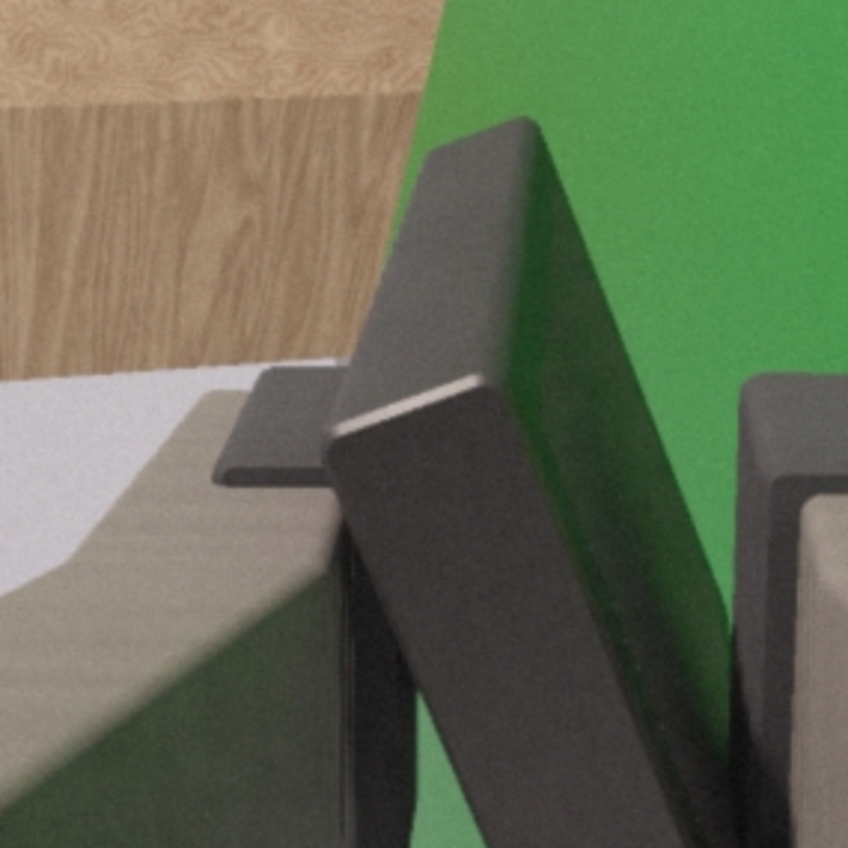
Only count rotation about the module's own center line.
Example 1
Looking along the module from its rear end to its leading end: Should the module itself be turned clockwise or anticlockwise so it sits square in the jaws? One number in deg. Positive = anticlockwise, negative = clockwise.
-21.5
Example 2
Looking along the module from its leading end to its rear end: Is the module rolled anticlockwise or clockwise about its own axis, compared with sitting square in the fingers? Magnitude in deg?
clockwise, 21.5 degrees
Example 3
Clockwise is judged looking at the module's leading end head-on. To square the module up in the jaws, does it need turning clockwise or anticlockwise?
anticlockwise
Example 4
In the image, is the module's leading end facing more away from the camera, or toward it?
away
